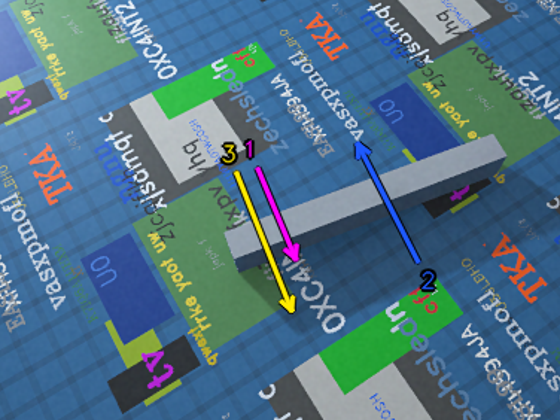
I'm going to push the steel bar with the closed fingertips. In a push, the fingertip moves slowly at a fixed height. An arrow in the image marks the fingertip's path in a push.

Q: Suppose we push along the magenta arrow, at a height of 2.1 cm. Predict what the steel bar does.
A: It slides, and turns counterclockwise by about 20° (seen from above).

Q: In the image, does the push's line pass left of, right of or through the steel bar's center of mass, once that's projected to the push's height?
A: Left of it

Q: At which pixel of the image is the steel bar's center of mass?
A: (368, 201)

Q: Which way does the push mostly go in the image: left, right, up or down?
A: down

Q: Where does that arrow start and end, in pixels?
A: From (257, 168) to (295, 258)
